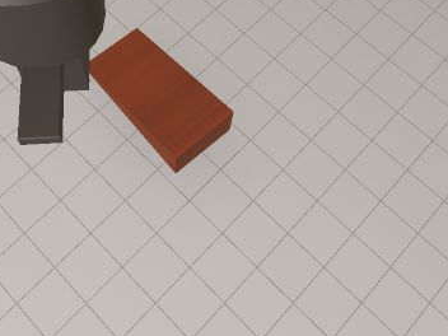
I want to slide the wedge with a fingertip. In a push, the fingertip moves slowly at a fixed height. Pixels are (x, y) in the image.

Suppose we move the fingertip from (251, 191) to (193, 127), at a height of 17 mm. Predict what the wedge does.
It slides along with almost no turn.
